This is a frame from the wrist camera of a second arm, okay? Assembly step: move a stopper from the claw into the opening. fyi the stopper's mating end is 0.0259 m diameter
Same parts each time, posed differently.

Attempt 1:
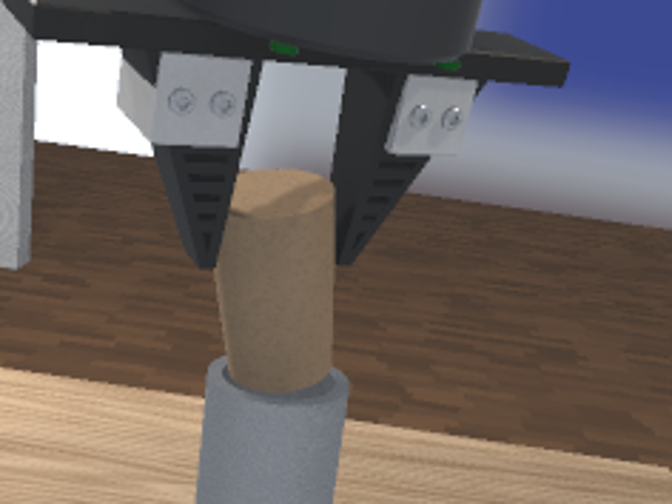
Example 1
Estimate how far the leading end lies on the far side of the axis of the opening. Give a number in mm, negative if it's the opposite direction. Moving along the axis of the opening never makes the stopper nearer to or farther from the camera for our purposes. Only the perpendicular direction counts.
0.1

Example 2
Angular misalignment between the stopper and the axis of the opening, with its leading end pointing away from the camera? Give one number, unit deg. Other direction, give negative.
11

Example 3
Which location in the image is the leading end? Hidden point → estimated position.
(280, 364)

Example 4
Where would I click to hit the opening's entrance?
(279, 376)

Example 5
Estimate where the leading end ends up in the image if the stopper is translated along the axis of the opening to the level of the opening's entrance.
(278, 376)

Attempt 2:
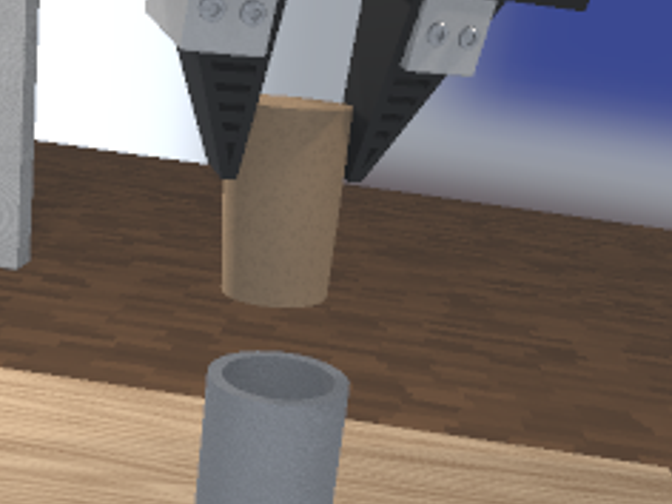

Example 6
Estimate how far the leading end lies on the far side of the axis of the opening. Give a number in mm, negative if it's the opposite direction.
1.3

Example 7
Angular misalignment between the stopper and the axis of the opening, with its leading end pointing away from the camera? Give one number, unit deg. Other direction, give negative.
-1

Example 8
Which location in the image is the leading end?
(274, 291)

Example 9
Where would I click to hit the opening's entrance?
(279, 376)

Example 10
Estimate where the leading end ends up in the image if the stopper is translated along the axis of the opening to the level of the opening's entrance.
(265, 372)

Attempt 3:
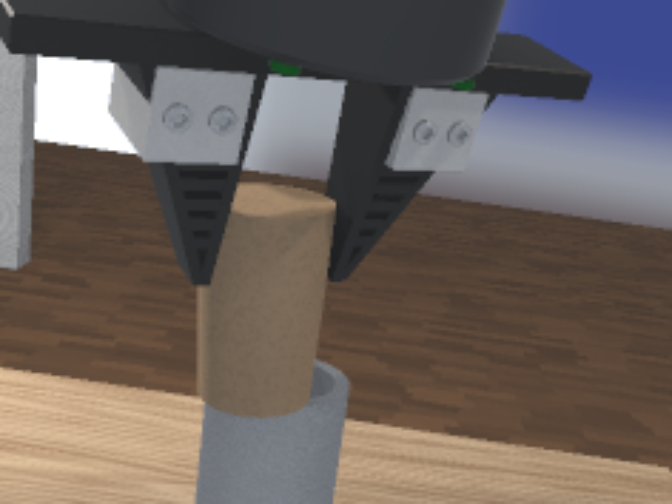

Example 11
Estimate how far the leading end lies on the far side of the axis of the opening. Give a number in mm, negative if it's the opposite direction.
-16.9

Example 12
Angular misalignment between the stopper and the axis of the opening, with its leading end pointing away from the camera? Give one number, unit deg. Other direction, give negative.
2

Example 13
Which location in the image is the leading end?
(254, 392)

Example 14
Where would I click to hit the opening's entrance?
(279, 376)

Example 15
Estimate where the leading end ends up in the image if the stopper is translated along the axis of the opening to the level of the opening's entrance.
(253, 403)

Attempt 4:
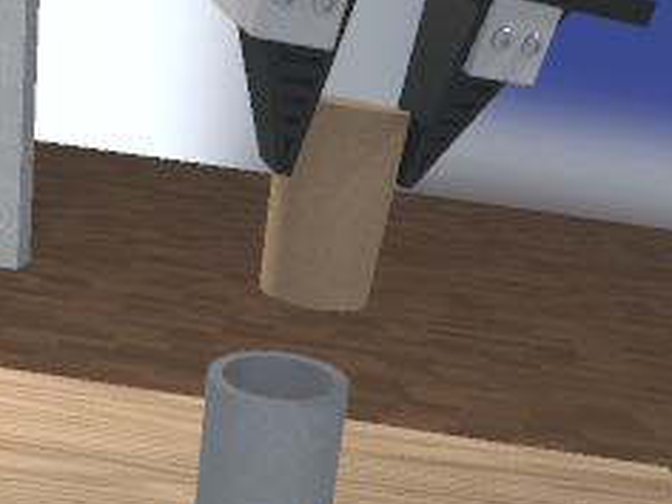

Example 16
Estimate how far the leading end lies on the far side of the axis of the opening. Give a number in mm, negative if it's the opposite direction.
-3.3

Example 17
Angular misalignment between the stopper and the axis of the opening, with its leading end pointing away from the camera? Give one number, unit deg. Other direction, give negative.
-2

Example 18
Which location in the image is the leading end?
(313, 294)

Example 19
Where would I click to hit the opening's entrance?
(279, 376)

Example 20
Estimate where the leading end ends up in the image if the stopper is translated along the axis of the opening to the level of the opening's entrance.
(301, 384)

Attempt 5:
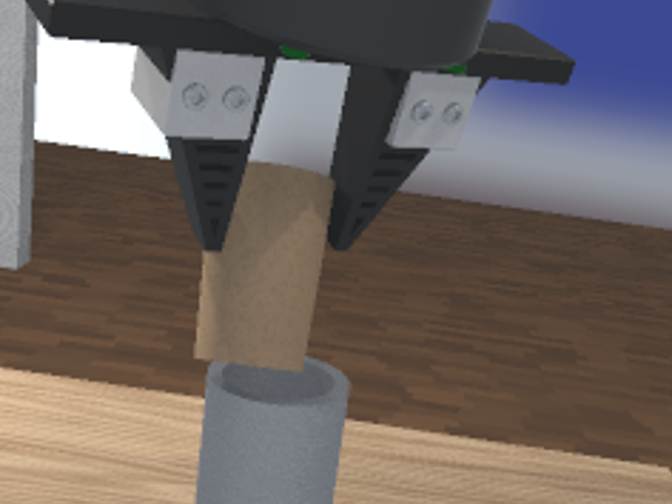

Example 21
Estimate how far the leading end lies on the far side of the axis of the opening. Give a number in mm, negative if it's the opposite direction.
-9.5

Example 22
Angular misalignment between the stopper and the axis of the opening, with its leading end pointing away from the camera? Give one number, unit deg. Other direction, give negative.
-21

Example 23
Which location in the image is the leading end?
(248, 365)

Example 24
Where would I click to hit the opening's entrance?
(279, 376)

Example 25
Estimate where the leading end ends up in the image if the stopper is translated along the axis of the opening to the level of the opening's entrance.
(246, 389)

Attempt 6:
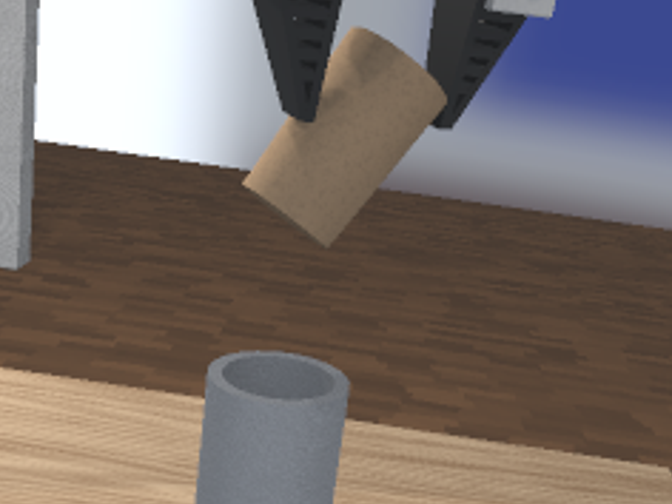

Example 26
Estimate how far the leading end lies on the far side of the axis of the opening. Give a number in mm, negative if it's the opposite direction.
5.1

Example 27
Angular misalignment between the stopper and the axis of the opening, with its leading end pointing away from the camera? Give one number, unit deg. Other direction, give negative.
-16

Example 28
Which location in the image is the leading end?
(284, 216)

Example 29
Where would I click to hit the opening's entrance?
(279, 376)

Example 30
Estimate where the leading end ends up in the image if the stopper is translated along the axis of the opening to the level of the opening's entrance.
(267, 367)

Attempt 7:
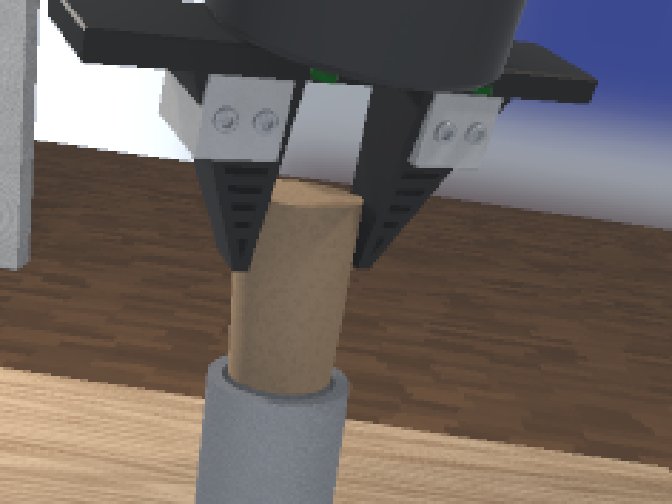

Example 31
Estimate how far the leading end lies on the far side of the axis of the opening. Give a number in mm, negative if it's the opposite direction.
0.0

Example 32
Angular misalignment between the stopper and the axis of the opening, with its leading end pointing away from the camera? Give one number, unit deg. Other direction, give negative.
0

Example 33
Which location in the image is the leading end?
(279, 373)

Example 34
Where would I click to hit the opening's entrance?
(279, 376)

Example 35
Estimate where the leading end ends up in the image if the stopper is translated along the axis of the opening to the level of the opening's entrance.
(279, 376)

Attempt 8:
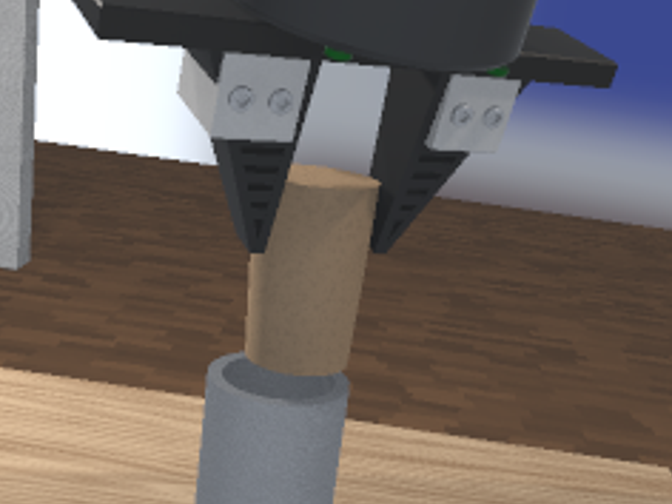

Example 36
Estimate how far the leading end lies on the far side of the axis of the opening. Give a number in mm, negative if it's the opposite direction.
1.9

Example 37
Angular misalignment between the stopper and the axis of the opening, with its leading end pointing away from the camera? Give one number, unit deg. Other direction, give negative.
-1

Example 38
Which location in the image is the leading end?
(296, 357)

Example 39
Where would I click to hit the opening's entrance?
(279, 376)

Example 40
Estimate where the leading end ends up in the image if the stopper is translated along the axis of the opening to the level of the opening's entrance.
(294, 375)
